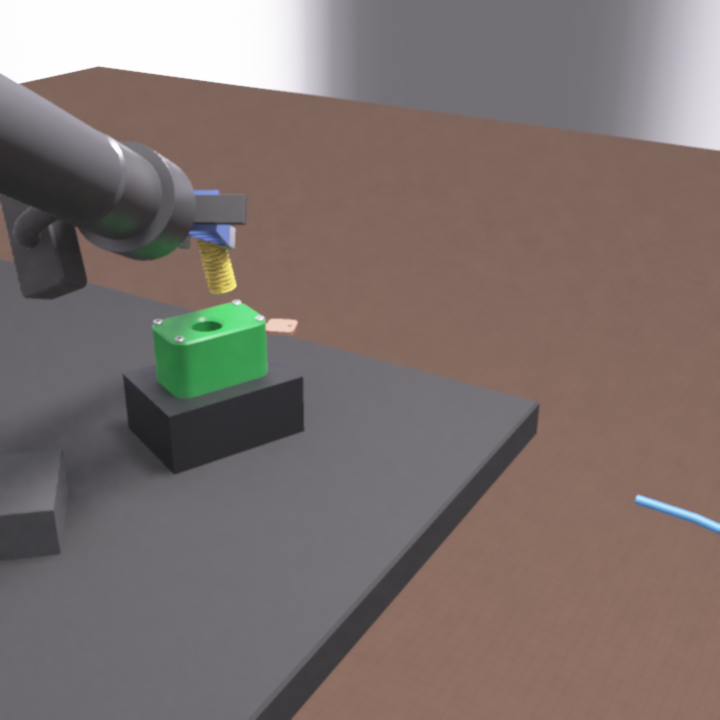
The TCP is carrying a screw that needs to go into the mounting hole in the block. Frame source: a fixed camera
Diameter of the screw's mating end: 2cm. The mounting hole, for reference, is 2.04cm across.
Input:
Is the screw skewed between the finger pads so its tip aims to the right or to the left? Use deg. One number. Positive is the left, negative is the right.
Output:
-7.0
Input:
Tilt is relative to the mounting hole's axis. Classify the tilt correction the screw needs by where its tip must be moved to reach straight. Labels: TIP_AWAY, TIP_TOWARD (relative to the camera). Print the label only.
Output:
TIP_AWAY
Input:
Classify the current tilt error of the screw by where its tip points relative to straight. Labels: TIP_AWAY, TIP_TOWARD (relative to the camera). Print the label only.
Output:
TIP_TOWARD
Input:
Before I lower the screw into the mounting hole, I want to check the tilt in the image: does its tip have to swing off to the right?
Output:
No
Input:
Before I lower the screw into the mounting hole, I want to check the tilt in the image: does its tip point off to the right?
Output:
Yes
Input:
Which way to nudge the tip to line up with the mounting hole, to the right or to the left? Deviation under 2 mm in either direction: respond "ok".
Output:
left
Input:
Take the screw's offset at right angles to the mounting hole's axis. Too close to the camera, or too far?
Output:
Too far.
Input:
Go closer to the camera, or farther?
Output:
Closer.
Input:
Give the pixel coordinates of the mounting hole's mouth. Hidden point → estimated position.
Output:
(206, 324)
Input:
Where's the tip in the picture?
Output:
(222, 288)
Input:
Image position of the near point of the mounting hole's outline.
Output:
(207, 330)
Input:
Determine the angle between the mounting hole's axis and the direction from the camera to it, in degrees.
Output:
65.9°
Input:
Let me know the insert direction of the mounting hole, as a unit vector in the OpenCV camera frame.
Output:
[-0.01, 0.89, 0.45]
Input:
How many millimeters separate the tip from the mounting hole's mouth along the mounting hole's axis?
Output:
8 mm
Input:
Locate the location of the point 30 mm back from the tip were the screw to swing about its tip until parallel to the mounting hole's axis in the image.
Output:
(220, 248)
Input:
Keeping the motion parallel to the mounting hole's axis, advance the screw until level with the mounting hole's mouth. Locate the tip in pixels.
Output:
(223, 298)
